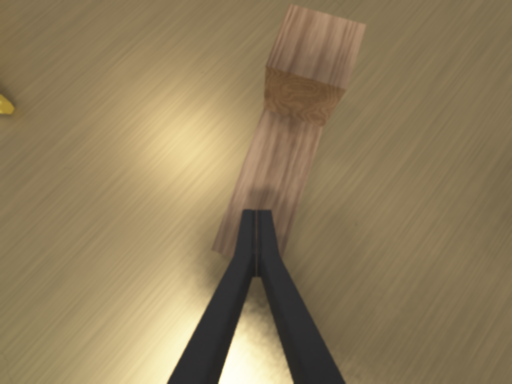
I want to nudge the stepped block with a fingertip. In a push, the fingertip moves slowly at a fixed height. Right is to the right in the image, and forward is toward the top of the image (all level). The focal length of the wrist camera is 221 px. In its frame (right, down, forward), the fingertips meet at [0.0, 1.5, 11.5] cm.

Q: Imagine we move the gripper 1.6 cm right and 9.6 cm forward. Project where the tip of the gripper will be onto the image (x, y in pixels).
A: [283, 60]

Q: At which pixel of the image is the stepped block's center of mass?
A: [289, 126]

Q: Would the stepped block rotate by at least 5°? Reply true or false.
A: true

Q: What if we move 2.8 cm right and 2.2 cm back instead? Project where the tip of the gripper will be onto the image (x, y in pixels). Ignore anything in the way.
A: [313, 265]

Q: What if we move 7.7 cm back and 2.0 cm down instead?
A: [257, 367]
